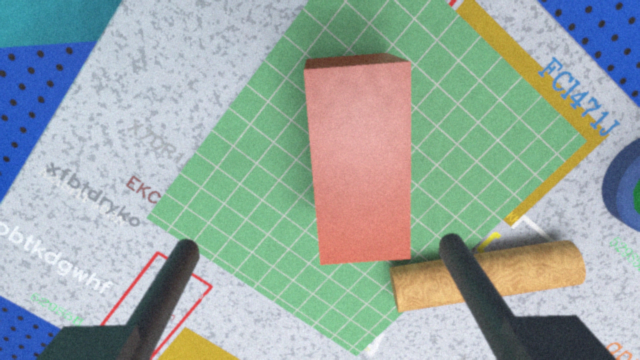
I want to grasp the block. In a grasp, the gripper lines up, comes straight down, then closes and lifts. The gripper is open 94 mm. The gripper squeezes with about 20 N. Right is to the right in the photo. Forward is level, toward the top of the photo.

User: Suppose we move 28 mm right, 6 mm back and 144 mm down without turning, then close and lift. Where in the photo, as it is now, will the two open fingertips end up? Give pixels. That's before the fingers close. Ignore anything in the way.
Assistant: (291, 156) and (421, 154)

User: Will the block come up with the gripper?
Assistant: Yes.
